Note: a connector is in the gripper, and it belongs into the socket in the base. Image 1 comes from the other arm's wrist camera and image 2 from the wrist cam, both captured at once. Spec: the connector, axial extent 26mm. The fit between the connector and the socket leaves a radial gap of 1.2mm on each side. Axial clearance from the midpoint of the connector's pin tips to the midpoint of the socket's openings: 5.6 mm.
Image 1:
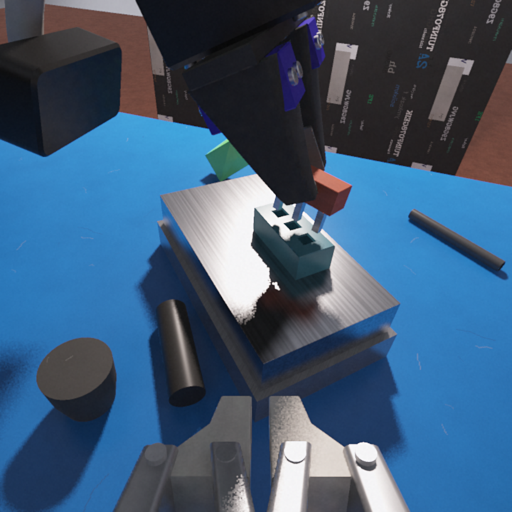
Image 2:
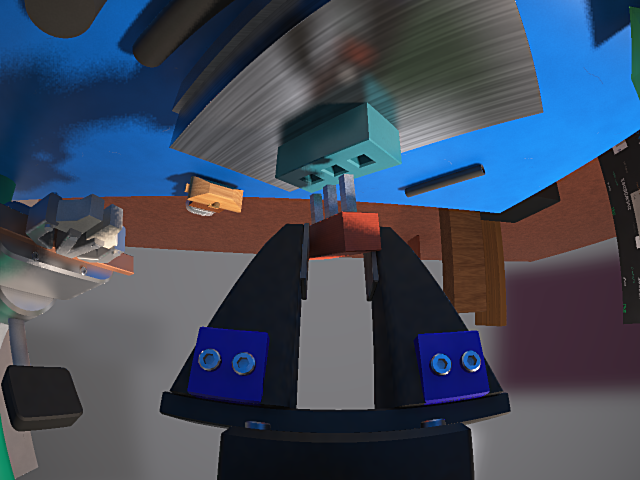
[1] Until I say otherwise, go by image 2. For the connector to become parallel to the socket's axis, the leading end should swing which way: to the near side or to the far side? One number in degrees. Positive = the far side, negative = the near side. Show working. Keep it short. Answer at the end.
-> If it were straight, the connector would be seen about 66° from end-on
It's seen about 74° from end-on
Its rear end leans 74 - 66 = 8° to the far side, so its leading end points to the near side
Answer: 8

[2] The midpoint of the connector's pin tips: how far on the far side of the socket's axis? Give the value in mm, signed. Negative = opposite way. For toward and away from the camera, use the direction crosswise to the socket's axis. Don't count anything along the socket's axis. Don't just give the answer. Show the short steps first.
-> Image 2: leading end at (329, 186), socket at (334, 170)
Image 1: leading end at (296, 219), socket at (292, 225)
Let g be the gap along the axis, d the offset away from image 2's camera, and s the offset to the right in image 2
s ≈ -2.0 mm
In image 2 it looks 5.6 mm out along the axis: 0.89 g + 0.45 d = 5.6
In image 1 it looks 1.3 mm across the axis (right is positive): 1.0 d + 0.07 s = 1.3
Solving: g = 5.6 mm, d = 1.4 mm
Answer: 1.4

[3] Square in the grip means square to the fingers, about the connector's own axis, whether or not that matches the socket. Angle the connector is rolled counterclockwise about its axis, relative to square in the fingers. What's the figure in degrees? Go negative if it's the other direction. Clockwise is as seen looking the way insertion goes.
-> -25

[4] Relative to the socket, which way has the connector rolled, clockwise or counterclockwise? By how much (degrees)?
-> 21 degrees counterclockwise

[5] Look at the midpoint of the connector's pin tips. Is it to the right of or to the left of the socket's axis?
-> left

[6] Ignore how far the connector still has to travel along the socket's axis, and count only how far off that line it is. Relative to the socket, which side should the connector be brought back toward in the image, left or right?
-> Right

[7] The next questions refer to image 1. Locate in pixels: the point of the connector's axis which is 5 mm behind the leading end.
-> (298, 210)

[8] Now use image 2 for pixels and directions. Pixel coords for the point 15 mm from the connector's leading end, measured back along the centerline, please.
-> (332, 226)

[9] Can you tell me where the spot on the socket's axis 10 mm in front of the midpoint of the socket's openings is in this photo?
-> (334, 195)

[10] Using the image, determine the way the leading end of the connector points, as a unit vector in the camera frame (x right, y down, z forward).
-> [-0.07, -0.99, 0.11]

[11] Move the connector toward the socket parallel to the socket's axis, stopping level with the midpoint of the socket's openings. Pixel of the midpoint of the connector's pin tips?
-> (329, 172)

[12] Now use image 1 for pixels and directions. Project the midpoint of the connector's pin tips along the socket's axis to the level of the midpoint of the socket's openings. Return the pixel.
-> (294, 228)

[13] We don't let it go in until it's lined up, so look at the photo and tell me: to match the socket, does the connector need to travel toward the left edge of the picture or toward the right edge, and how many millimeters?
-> Toward the left edge, 1.3 mm
